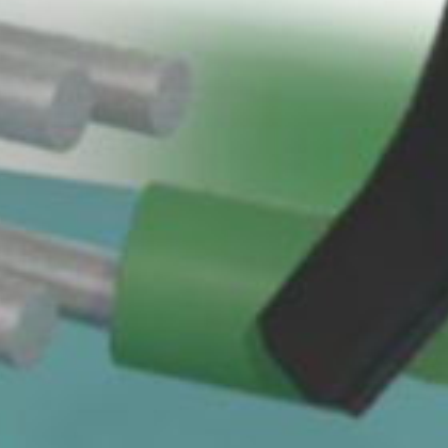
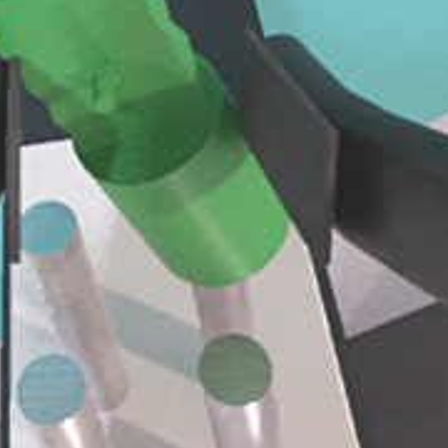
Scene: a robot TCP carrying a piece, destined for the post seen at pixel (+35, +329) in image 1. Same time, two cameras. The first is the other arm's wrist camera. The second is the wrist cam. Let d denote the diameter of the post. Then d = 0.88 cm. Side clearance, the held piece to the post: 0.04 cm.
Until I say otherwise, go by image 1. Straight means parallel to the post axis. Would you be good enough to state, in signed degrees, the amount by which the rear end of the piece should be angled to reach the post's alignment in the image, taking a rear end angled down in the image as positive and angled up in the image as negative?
+4.3°

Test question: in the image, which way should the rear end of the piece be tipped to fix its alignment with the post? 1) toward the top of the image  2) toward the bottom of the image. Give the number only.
2

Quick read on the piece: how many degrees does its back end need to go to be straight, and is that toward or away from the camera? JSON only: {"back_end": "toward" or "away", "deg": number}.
{"back_end": "toward", "deg": 15.4}

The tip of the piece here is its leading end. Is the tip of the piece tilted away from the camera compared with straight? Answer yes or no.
no

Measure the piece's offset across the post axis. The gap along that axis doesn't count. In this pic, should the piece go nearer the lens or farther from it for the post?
Farther
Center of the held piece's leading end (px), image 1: [132, 273]
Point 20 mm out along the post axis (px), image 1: [215, 383]
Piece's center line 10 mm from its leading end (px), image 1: [235, 293]
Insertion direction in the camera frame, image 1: [-0.82, -0.25, 0.52]
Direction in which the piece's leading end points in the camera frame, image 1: [-0.94, -0.20, 0.28]
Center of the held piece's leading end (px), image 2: [220, 217]
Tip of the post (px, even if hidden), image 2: [207, 206]
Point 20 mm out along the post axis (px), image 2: [190, 114]
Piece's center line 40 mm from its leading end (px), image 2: [76, 17]
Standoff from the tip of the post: 10.2 mm
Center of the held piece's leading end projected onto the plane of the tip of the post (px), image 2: [227, 262]
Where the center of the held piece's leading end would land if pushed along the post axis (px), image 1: [41, 248]

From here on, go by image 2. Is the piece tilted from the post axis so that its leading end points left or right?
Right

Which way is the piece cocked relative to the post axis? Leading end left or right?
Right
